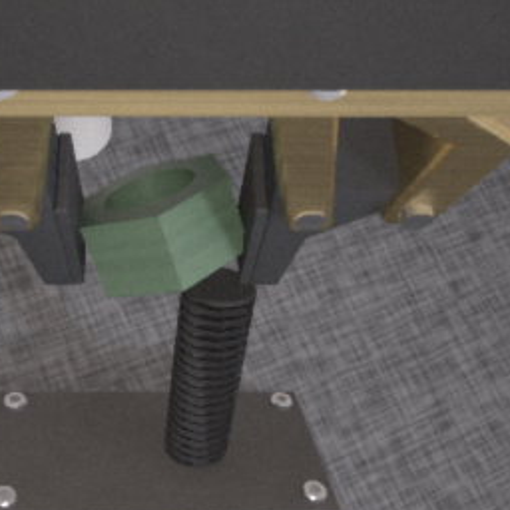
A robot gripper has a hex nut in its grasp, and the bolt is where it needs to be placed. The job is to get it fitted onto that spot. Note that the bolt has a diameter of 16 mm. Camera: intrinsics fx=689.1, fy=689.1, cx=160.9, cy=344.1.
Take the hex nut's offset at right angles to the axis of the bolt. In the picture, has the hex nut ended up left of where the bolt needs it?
Yes

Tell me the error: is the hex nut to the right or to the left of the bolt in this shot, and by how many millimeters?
To the left, 9.6 millimeters

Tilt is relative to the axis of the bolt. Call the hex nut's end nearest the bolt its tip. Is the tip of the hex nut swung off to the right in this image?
Yes.

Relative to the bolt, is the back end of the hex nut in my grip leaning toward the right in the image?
No

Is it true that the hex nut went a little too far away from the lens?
No

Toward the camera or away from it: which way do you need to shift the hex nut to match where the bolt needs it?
Away

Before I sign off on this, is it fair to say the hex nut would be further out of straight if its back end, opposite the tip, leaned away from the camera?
Yes

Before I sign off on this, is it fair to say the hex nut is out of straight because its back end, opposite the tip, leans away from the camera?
Yes
